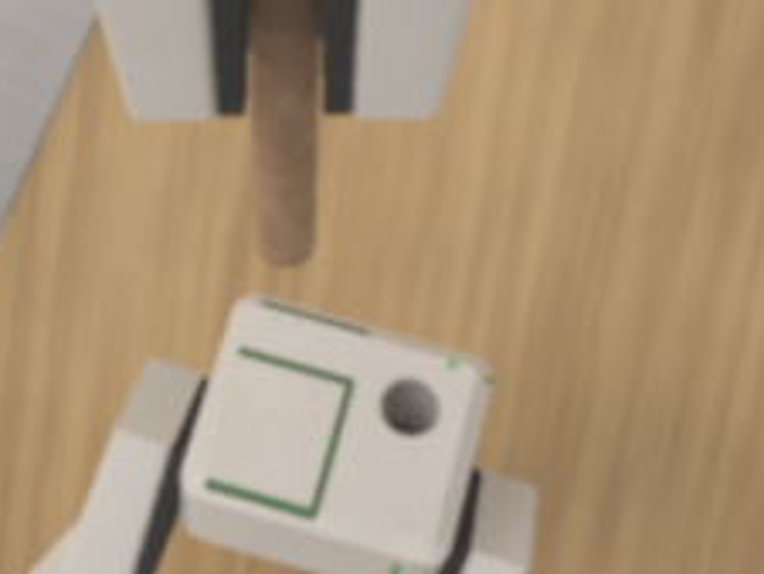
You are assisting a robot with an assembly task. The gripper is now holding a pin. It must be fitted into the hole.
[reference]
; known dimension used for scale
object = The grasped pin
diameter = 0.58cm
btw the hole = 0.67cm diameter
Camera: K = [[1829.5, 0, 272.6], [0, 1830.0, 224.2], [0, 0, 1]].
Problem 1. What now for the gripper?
Swing the pin's tail end 4 degrees to the right and 3 degrees nearer to the camera, pivoting on its leading end. Shift the pin 1.70 cm to the right and 0.40 cm nearer to the camera. Then slide it straight in.
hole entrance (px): (411, 405)
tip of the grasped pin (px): (285, 242)
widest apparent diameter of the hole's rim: 60 px
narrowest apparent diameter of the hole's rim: 56 px
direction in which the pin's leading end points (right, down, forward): [0.01, 0.45, 0.89]
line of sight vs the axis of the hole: 19 degrees
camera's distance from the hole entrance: 20.5 cm
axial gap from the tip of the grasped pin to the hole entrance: 2.72 cm
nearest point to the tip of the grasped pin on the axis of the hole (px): (443, 320)
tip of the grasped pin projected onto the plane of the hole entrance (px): (272, 335)
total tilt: 5 degrees
